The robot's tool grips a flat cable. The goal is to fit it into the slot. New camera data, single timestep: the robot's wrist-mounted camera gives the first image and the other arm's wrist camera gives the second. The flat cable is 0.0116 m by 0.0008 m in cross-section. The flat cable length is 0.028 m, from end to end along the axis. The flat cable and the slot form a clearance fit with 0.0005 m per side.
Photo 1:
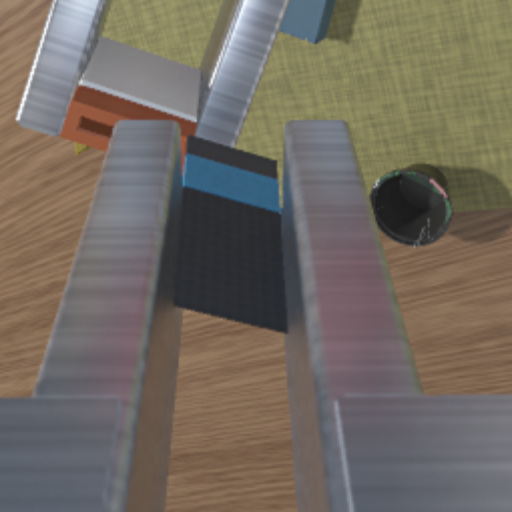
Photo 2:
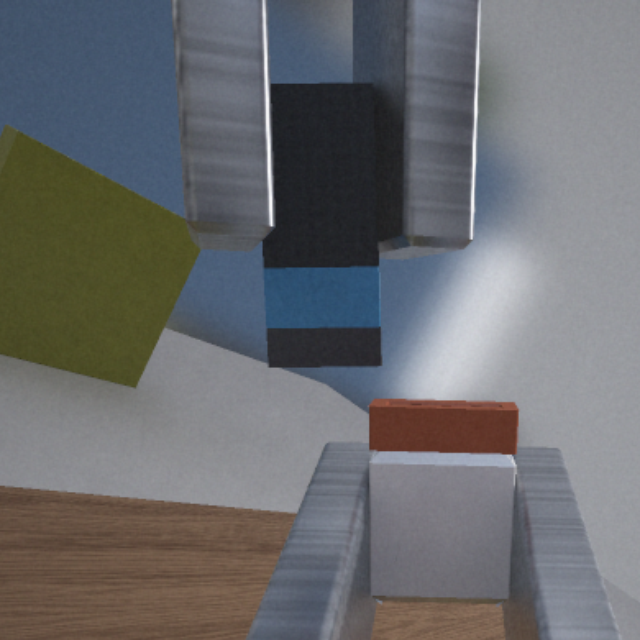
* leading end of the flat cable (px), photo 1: (232,149)
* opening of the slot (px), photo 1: (127,138)
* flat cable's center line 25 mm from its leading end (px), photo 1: (232,299)
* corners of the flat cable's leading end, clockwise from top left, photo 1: (188,134), (276,160), (274,165), (186,139)
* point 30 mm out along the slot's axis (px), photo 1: (87,290)
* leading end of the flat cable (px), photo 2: (325,367)
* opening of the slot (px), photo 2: (444,404)
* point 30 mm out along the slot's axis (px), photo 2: (451,117)
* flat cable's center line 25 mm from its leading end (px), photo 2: (315,111)
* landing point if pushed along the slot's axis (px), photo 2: (326,409)
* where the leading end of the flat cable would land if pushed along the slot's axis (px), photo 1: (232,132)

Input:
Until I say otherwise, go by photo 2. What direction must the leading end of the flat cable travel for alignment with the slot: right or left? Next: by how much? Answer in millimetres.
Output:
right, 12.8 mm

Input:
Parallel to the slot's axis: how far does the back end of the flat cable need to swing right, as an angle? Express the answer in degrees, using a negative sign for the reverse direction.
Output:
2

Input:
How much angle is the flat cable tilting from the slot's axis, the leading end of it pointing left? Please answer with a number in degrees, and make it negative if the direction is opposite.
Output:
-2

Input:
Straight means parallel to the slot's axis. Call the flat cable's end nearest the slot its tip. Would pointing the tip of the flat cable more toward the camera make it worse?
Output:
Yes

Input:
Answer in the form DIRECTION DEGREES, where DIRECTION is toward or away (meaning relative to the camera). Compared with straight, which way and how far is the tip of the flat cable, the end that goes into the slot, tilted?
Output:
toward 6

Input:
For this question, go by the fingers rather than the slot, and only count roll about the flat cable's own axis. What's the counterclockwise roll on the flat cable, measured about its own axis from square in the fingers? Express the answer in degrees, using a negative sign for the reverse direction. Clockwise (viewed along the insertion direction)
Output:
-20

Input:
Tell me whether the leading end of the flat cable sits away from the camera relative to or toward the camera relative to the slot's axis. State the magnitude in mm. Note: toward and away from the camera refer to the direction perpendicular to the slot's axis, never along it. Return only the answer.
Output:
toward, 4.3 mm
